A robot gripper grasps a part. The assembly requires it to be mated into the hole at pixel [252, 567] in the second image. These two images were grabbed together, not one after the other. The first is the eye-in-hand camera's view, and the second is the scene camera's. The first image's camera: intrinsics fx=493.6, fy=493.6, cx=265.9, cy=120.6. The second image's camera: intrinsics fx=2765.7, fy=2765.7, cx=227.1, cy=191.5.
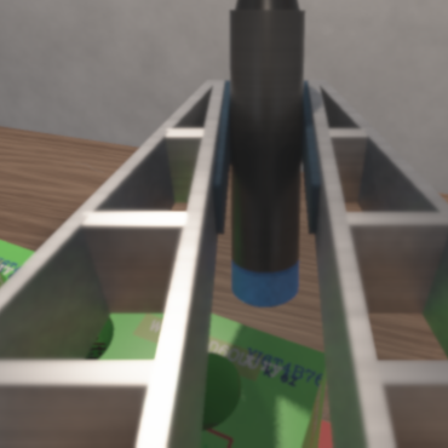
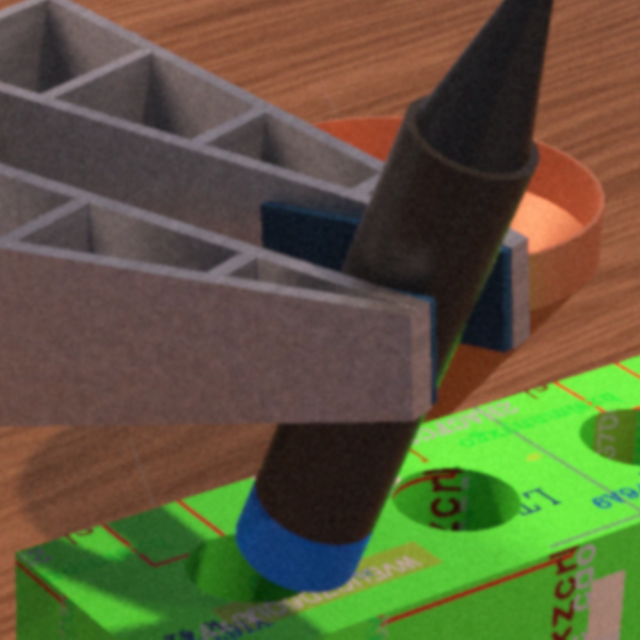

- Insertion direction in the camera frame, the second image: [-0.02, 0.92, 0.39]
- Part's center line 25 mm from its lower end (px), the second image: (357, 404)
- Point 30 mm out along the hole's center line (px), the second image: (259, 368)
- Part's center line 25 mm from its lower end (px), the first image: (265, 192)
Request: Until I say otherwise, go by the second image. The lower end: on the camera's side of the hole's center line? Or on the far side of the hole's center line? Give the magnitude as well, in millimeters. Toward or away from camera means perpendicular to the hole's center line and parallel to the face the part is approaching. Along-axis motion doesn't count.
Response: 20.6 mm to the camera's side
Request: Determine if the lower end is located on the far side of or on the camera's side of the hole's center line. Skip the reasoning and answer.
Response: Camera's side
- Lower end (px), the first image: (265, 290)
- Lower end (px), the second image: (293, 552)
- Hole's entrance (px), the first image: (201, 388)
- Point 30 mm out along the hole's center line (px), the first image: (191, 302)
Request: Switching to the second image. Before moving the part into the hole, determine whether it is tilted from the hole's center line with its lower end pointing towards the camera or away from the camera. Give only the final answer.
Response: Away
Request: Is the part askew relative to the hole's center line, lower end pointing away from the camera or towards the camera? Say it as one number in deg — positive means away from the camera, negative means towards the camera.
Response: 11
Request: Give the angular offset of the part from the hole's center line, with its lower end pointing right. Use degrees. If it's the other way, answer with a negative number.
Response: -16
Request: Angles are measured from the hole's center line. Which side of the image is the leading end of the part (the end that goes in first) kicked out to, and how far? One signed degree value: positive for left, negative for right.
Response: 16°
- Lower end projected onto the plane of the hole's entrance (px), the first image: (264, 328)
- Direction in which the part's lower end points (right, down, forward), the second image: [-0.29, 0.79, 0.54]
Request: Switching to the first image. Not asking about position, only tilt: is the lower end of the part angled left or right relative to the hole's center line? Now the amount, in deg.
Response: 2° left
